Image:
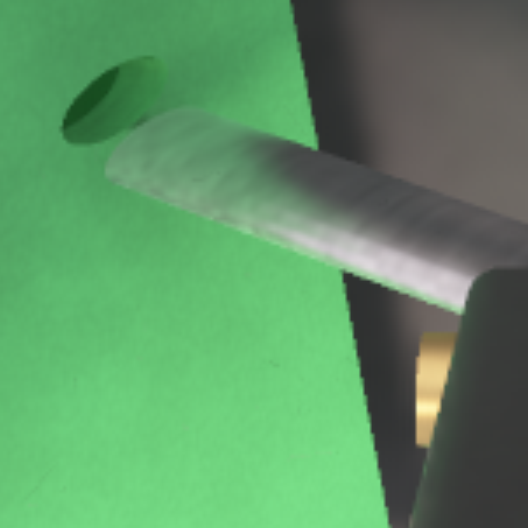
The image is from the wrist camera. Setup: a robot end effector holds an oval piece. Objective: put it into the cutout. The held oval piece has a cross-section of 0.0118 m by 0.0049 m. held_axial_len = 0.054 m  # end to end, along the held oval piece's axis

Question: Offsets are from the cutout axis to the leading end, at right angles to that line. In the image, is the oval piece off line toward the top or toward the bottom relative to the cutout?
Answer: Toward the bottom
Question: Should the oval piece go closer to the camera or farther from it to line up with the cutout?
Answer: Closer
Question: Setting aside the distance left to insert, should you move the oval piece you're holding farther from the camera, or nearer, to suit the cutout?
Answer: Nearer
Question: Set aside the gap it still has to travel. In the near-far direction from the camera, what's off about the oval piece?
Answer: It's too far from the camera.
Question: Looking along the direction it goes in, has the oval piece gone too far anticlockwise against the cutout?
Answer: No
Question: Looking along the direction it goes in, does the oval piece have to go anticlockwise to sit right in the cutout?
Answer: Yes
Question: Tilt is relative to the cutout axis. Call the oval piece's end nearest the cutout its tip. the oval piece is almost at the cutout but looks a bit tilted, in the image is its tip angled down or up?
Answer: its tip is angled up.
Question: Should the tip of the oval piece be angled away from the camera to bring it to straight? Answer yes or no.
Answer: yes
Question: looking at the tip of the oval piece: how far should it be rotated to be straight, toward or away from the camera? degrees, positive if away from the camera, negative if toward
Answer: +6°
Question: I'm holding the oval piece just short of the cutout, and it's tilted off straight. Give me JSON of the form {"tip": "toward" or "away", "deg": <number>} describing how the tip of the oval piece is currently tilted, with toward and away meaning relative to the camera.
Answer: {"tip": "toward", "deg": 6}
